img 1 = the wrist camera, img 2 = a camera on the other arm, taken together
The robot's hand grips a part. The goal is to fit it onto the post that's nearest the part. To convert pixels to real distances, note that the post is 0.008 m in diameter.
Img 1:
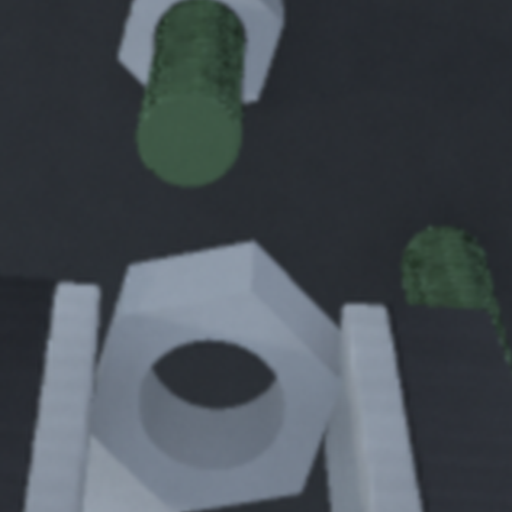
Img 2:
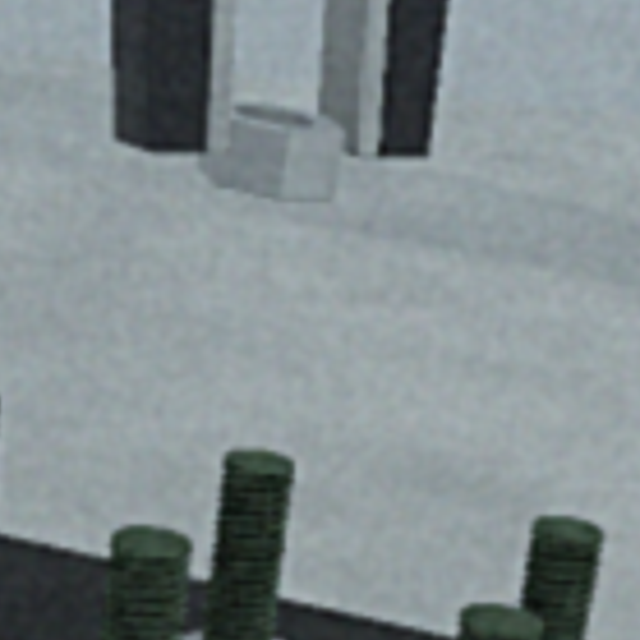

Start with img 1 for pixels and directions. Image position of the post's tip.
[188, 141]
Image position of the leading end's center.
[216, 348]
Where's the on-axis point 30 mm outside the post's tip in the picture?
[166, 342]
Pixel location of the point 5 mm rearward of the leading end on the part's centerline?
[212, 389]
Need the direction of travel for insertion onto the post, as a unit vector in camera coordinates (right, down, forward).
[0.08, -0.39, 0.92]
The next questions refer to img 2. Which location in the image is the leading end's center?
[264, 183]
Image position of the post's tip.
[259, 458]
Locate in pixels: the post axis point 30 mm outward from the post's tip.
[295, 175]
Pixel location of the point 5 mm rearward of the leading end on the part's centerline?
[271, 134]
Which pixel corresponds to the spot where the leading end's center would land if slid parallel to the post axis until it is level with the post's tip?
[231, 456]
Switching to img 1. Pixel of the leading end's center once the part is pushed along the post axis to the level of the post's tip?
[227, 154]
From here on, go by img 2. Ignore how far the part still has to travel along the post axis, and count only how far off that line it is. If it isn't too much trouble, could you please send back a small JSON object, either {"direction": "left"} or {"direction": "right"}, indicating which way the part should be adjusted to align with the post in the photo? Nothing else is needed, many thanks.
{"direction": "right"}
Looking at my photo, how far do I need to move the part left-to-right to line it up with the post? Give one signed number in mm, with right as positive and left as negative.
+3.0 mm
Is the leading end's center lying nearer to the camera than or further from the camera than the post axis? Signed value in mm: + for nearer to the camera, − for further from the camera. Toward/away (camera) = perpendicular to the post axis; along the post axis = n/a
0.6
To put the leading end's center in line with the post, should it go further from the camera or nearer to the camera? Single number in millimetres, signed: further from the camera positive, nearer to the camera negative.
0.6
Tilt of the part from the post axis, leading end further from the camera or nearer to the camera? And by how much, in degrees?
2° further
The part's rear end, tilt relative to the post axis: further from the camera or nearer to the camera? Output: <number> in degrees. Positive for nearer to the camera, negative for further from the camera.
2
